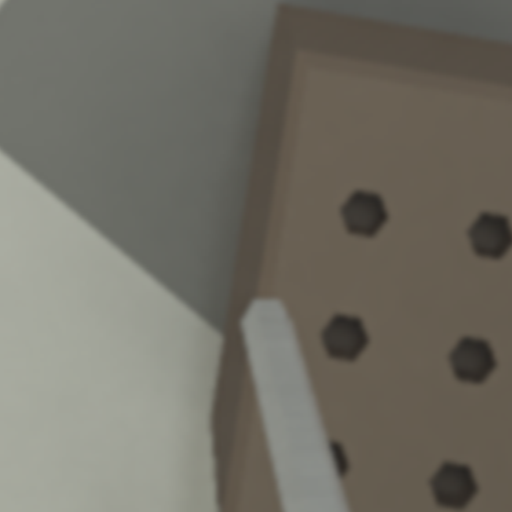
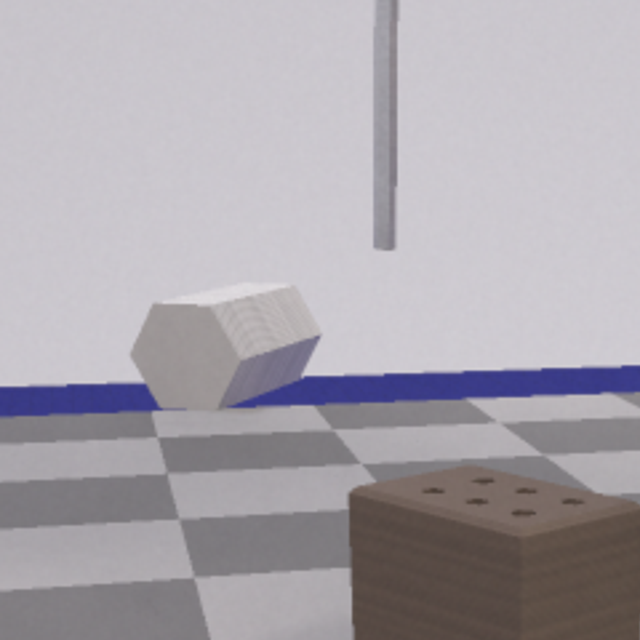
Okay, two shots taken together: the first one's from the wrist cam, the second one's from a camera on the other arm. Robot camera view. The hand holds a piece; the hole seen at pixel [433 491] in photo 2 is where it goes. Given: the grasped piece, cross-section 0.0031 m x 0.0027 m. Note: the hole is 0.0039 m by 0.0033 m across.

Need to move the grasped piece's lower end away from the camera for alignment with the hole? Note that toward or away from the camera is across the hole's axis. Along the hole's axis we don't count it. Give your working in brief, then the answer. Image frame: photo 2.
Photo 2: tip at (384, 249), hole at (433, 491)
Photo 1: tip at (266, 321), hole at (364, 213)
Let g be the gap along the axis, d the offset away from photo 2's camera, and s the offset to the right in photo 2
s ≈ -6.1 mm
In photo 2 it looks 32.4 mm out along the axis: 0.98 g + 0.22 d = 32.4
In photo 1 it looks -8.2 mm across the axis (right is positive): 0.95 d + 0.3 s = -8.2
Solving: g = 34.6 mm, d = -6.7 mm
Answer: Yes
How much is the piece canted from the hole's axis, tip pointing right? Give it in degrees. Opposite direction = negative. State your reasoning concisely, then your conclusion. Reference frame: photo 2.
Tip at (384, 249)
30 mm back along its center line: (386, 9)
If it were straight, that would be at (378, 9)
The difference has a component of 7.5 px right
At about 7.84 px/mm, that's 7.5 / 7.84 = 1.0 mm
Its back end leans asin(1.0 / 30) = 2° that way, so its tip points left
Answer: -2
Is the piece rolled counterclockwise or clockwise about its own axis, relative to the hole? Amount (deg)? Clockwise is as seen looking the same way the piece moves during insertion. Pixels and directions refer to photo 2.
Counterclockwise, 9°
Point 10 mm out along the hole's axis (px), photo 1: (375, 241)
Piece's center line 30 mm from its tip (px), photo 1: (308, 482)
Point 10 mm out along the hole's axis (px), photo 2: (432, 422)
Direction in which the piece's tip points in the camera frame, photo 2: [-0.04, 0.95, 0.30]
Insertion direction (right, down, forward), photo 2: [-0.01, 0.95, 0.31]
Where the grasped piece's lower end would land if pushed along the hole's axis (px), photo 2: (391, 502)
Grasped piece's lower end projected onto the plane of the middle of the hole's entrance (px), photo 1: (246, 208)
